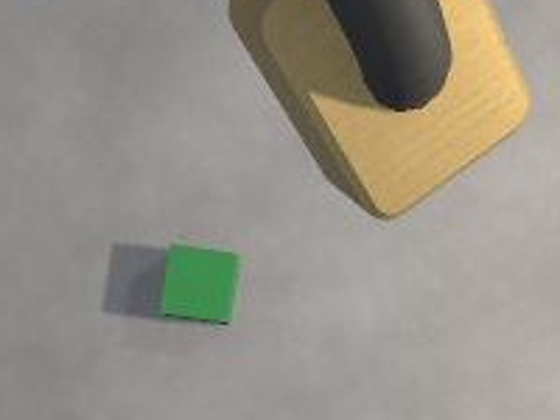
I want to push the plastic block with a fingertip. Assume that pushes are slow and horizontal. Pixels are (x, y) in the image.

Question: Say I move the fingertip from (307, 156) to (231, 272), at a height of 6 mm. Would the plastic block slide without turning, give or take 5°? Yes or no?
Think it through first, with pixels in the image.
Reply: In the image, it goes mostly down.
The center of mass is at (200, 285).
The push's line passes right of the center of mass.
Pushing down, right of the center of mass, turns it clockwise.
Answer: No
